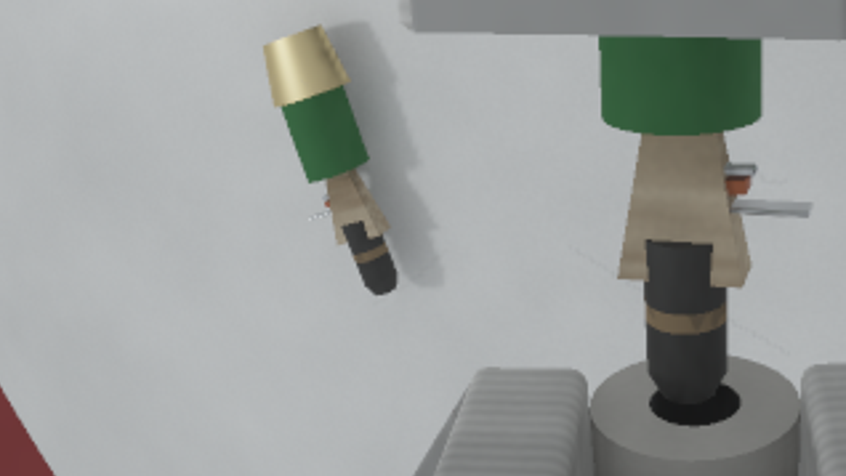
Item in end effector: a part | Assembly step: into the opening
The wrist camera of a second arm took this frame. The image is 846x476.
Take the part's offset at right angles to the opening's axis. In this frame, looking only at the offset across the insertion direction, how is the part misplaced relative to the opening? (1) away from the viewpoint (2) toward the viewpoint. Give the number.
1

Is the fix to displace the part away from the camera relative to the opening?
No
